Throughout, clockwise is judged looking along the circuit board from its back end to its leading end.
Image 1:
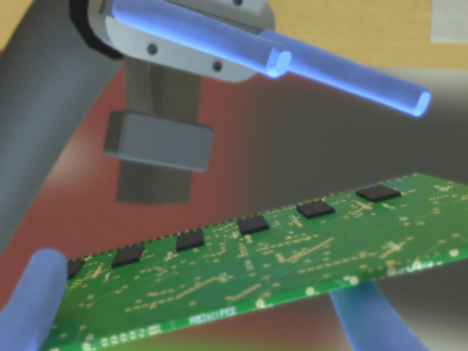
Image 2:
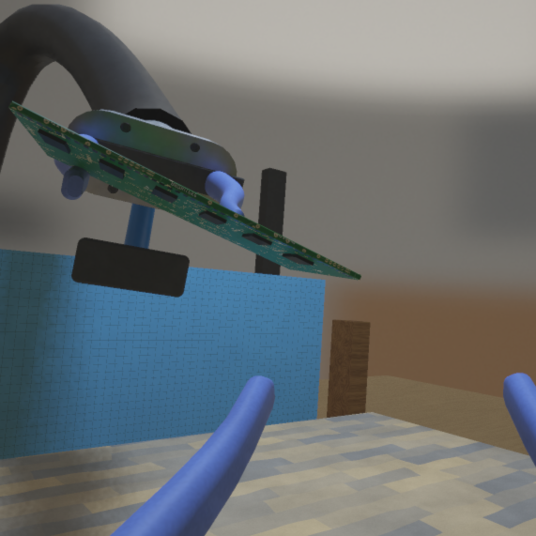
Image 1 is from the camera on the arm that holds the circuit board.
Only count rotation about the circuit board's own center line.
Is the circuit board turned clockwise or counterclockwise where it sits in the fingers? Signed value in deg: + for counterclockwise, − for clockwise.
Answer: 13
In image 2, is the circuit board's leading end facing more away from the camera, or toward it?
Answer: Toward
